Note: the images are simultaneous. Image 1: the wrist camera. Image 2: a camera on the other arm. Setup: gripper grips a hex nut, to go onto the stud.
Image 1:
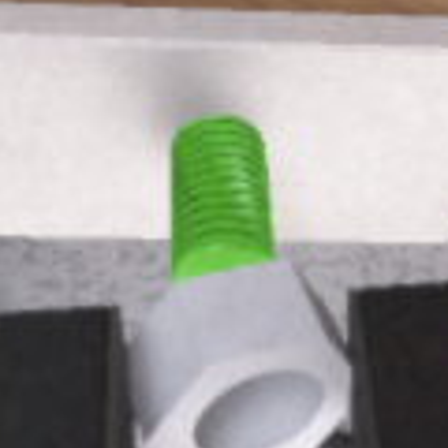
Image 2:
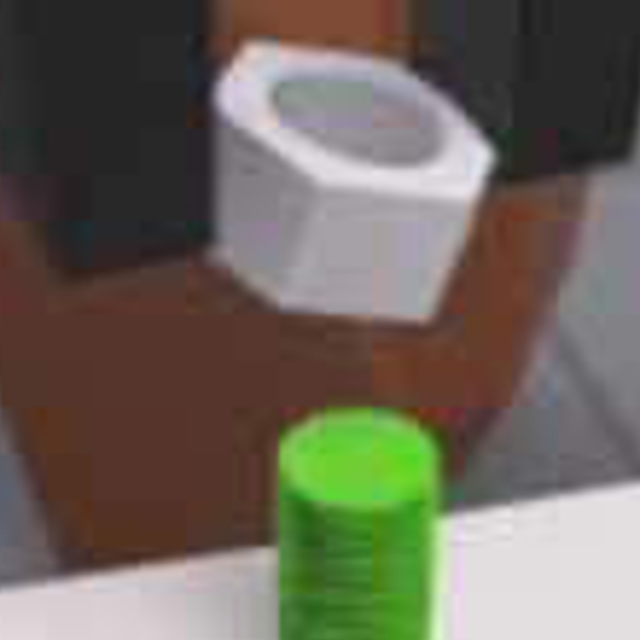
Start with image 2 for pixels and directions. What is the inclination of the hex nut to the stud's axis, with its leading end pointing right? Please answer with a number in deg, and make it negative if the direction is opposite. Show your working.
Leading end at (316, 242)
10 mm back along its center line: (365, 96)
If it were straight, that would be at (319, 97)
The difference has a component of 46.2 px right
At about 17.48 px/mm, that's 46.2 / 17.48 = 2.6 mm
Its tail end leans asin(2.6 / 10) = 15° that way, so its leading end points left
Answer: -15
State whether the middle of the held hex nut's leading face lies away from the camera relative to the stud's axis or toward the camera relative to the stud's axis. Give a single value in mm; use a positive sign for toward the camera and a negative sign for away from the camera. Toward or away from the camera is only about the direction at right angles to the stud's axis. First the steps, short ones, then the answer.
Image 2: leading end at (316, 242), stud at (358, 455)
Image 1: leading end at (224, 331), stud at (224, 281)
Let g be the gap along the axis, d the offset away from image 2's camera, and s the offset to the right in image 2
s ≈ -2.7 mm
In image 2 it looks 12.6 mm out along the axis: 0.78 g + 0.63 d + 0.01 s = 12.6
In image 1 it looks 4.1 mm out along the axis: 0.77 g - 0.6 d + 0.24 s = 4.1
Solving: g = 11.1 mm, d = 6.3 mm
Answer: -6.3
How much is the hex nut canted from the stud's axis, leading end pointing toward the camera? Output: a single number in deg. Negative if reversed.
5
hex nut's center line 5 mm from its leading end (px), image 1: (244, 380)
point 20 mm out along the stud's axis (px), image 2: (365, 174)
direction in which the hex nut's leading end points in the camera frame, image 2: [-0.32, 0.80, 0.51]
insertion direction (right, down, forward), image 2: [-0.07, 0.78, 0.62]
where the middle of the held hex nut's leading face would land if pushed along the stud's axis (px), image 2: (314, 390)
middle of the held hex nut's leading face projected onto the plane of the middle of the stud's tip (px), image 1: (220, 231)
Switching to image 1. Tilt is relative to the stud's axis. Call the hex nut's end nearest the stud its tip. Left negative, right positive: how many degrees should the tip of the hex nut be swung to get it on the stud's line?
16°
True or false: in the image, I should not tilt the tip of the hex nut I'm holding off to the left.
True
